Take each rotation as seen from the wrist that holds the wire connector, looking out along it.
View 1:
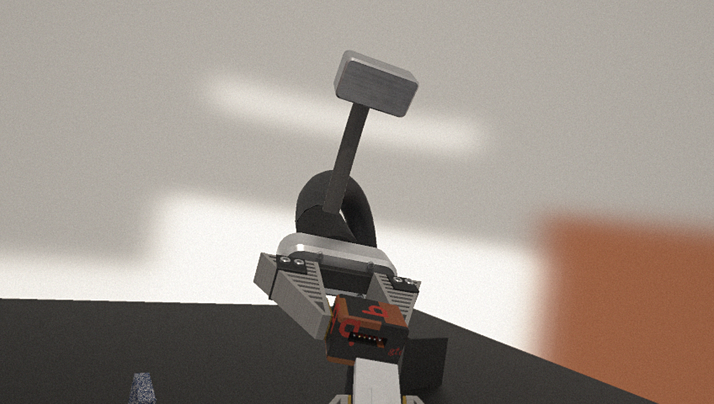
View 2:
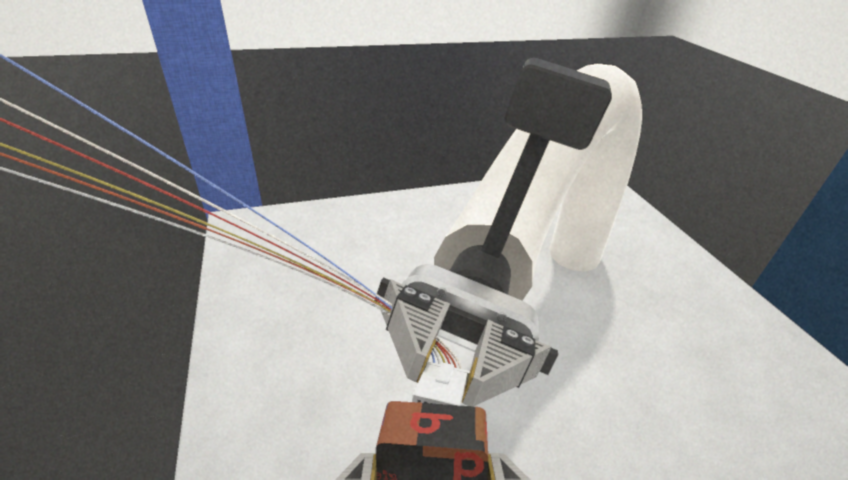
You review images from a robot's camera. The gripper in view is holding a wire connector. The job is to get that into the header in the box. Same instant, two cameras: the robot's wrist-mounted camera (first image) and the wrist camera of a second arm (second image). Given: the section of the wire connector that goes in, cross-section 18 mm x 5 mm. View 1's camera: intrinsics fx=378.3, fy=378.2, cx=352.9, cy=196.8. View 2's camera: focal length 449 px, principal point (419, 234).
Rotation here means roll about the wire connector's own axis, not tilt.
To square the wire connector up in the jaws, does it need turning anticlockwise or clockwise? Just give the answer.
anticlockwise
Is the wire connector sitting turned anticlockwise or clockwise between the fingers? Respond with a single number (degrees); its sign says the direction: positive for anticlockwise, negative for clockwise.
-12
